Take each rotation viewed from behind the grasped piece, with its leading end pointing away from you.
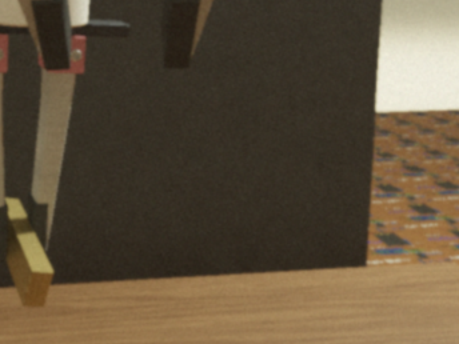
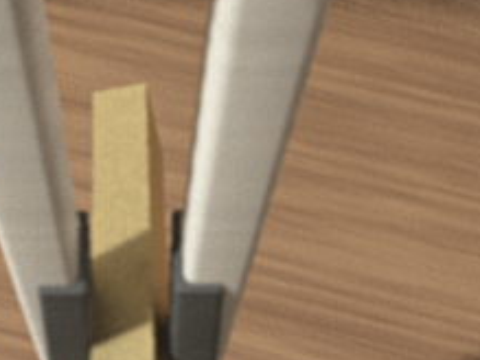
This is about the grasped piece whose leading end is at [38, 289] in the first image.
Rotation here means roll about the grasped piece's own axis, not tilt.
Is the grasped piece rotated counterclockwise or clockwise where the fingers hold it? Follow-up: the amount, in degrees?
11.7° counterclockwise
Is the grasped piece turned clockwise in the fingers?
no
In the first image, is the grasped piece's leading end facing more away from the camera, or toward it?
toward
